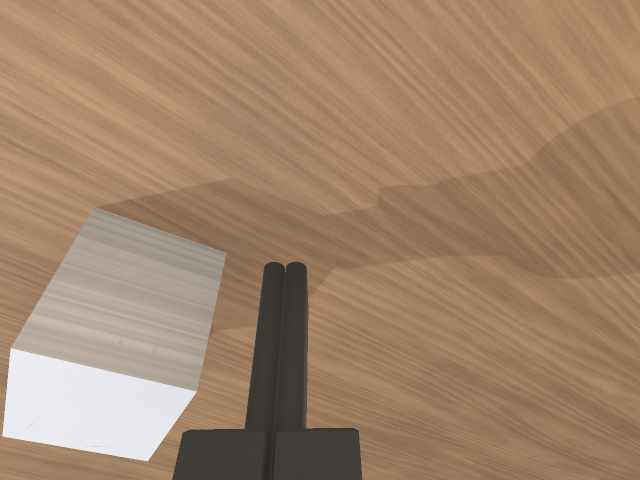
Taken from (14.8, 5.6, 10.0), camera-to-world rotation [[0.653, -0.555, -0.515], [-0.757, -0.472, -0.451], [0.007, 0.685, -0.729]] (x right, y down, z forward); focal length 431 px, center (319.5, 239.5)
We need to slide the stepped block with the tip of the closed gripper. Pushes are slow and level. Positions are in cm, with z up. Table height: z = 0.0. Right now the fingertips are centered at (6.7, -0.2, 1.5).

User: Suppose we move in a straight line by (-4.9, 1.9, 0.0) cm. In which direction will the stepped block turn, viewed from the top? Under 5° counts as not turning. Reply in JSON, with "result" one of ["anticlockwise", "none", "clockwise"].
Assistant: {"result": "anticlockwise"}

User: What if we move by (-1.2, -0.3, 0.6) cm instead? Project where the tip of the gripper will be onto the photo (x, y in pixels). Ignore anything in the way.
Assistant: (269, 324)

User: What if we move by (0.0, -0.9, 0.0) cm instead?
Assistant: (311, 298)
